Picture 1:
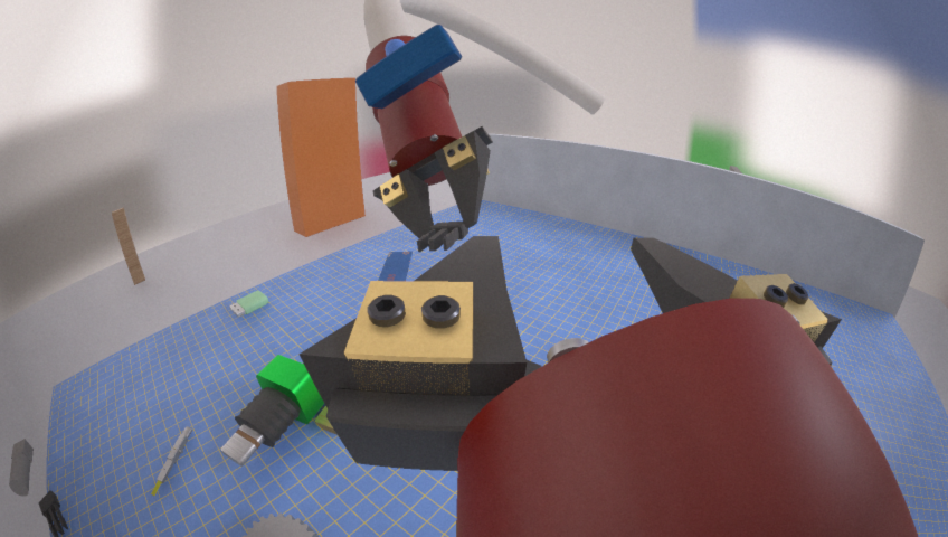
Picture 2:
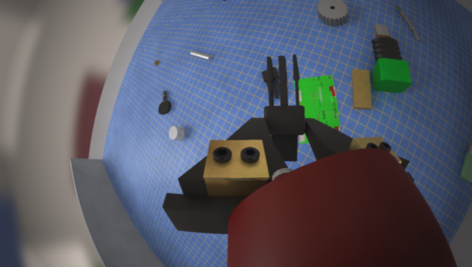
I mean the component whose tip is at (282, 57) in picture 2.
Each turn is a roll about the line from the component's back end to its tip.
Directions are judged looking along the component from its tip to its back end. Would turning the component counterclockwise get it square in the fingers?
yes

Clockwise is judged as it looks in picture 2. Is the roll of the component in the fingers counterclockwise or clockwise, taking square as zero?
counterclockwise

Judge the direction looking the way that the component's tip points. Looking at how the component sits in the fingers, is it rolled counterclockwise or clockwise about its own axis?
counterclockwise

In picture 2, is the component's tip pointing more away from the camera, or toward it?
away

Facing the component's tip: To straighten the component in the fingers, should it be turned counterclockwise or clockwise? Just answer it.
counterclockwise
